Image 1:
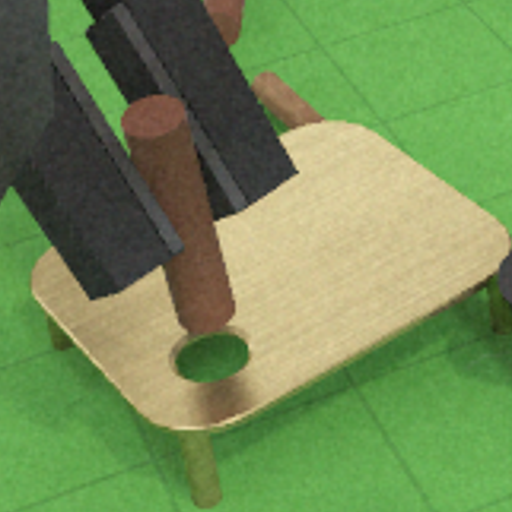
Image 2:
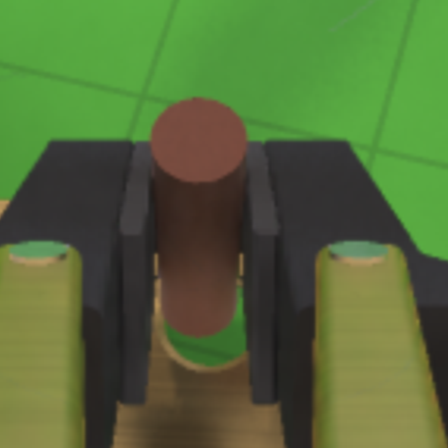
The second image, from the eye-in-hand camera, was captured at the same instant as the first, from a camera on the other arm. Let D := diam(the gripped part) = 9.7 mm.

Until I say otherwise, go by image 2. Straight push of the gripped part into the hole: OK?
No. Tilt the gripped part's tail end 7° to the left and 3° toward the viewer, pivoting on its tip. Then slide it straight in.
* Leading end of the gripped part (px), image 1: (206, 311)
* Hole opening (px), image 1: (211, 352)
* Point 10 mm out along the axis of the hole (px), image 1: (202, 306)
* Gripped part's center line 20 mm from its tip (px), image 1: (182, 224)
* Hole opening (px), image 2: (210, 319)
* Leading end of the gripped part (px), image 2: (198, 301)
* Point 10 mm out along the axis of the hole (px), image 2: (202, 295)
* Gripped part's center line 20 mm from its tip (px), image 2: (198, 234)
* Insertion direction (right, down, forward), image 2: [0.10, 0.38, 0.92]
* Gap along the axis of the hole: 8.4 mm
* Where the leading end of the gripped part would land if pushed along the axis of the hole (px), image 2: (205, 320)
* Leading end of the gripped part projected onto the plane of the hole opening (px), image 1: (214, 350)
